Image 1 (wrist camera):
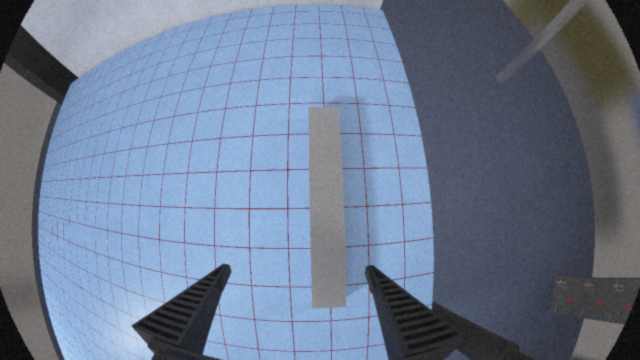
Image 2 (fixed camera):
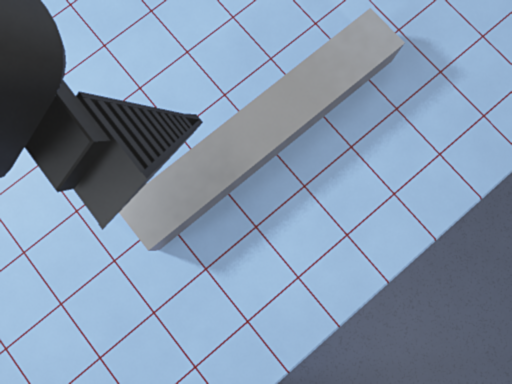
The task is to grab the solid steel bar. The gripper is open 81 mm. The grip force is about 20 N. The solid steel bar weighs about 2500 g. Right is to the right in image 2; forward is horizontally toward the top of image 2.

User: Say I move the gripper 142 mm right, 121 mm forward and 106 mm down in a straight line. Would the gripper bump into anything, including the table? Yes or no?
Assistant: No
